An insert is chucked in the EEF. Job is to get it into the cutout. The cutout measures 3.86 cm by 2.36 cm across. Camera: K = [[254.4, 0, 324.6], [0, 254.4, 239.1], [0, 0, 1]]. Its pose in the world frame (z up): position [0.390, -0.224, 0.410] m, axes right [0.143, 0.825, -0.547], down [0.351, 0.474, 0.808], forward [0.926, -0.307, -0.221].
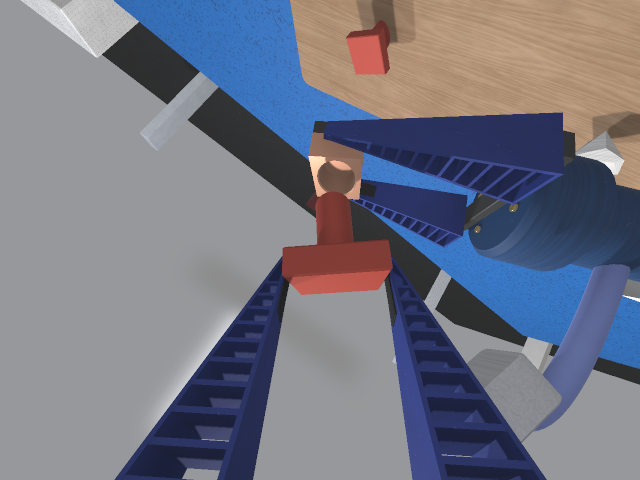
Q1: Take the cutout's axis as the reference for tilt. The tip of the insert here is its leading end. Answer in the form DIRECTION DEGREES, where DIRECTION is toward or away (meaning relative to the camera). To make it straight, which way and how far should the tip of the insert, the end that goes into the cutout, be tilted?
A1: toward 3
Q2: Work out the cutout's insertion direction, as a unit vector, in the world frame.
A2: [0.00, -0.43, -0.90]
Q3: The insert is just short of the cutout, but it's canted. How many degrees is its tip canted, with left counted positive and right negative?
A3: +11°
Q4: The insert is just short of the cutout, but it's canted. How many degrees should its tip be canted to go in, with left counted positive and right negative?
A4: -11°
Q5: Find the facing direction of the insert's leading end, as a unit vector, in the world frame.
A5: [0.01, -0.60, -0.80]
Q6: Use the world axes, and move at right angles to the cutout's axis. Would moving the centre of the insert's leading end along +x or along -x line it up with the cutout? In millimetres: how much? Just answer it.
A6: 0 mm
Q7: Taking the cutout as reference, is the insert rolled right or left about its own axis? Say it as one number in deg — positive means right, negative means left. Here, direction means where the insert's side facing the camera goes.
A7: 0
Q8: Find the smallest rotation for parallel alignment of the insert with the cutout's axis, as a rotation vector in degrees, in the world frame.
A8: [11, 1, 0]
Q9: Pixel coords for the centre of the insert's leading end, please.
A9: [332, 207]
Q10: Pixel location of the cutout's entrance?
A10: [336, 180]
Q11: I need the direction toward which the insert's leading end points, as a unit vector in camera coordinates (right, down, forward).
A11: [-0.05, -0.93, 0.37]
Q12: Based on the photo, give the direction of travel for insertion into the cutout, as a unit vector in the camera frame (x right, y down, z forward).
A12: [0.13, -0.93, 0.33]
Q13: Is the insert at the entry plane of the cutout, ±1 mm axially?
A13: No
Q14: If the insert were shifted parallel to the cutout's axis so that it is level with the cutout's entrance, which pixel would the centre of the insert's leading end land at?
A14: [336, 180]
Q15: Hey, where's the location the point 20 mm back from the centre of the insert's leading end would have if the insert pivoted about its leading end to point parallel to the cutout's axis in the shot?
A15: [328, 237]
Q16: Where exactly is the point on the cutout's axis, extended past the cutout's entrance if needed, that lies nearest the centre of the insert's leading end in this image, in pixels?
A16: [333, 207]
